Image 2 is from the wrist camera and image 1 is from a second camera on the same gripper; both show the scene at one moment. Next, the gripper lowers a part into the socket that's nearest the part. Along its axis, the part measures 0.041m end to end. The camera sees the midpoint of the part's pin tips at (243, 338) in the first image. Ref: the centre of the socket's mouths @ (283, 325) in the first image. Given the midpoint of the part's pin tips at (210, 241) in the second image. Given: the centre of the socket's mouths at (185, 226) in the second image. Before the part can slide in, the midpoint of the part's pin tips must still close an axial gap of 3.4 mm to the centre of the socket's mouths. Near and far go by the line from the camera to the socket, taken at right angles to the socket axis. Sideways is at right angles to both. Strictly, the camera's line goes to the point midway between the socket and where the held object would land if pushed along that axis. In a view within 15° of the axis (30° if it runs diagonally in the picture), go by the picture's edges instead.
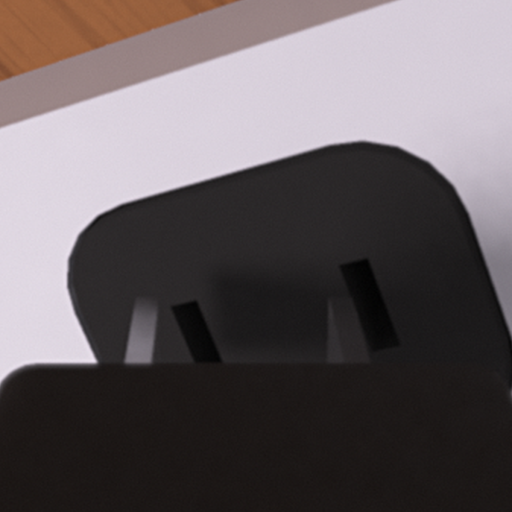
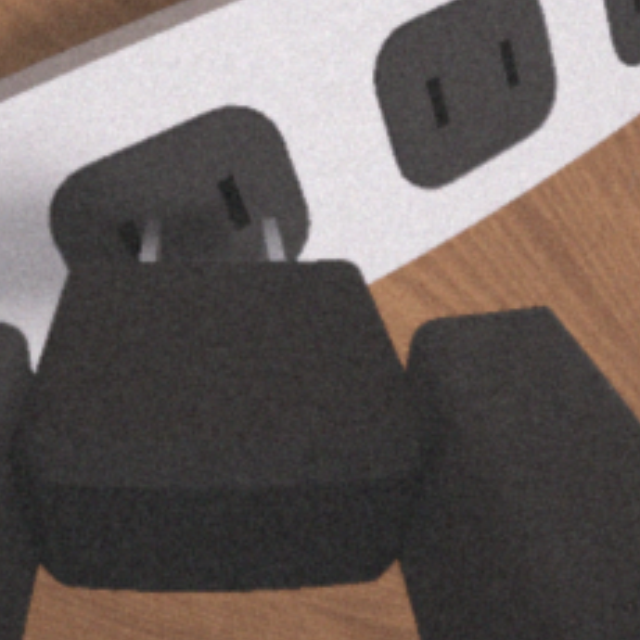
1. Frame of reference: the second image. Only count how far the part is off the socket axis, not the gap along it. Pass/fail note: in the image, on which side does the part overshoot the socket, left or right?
Right

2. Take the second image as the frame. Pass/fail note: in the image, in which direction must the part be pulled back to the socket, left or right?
Left

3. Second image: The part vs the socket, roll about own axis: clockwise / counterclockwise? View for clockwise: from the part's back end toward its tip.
Clockwise

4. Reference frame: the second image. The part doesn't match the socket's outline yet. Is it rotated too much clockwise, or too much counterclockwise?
It's rotated too much clockwise.

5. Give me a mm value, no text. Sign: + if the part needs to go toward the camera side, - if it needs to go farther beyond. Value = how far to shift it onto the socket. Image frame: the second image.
2

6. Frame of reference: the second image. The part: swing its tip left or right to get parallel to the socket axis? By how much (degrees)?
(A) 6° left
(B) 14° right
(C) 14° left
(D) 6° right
C

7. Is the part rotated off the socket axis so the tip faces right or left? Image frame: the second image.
Right
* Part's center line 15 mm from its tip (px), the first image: (250, 468)
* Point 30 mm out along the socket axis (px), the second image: (267, 367)
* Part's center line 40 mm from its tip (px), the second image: (223, 535)
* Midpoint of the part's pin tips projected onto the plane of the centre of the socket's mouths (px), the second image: (203, 230)
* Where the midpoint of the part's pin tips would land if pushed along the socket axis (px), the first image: (253, 312)

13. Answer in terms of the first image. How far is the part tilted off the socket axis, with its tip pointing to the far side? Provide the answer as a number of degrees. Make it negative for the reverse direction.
8
